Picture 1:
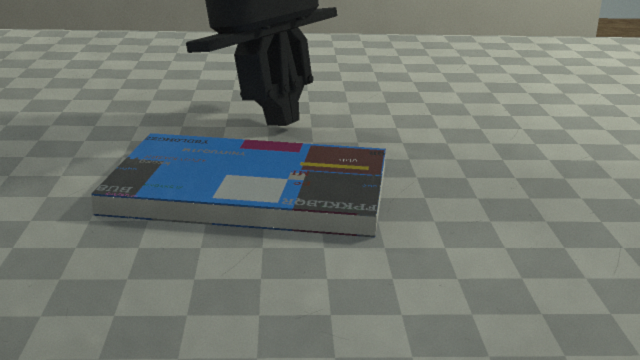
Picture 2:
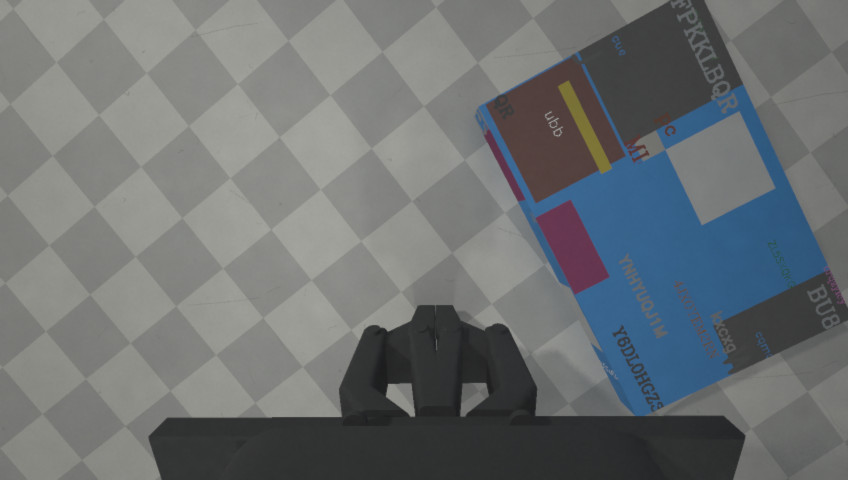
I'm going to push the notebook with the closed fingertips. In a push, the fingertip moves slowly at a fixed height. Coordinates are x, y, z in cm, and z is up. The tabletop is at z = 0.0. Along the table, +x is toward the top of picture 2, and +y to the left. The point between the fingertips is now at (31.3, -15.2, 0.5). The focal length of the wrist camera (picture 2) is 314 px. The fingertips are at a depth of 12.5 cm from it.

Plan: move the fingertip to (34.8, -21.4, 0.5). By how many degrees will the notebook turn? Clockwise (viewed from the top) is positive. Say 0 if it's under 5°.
0

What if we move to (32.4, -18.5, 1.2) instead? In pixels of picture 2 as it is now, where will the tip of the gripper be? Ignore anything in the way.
(527, 301)

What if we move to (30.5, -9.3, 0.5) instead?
(291, 341)
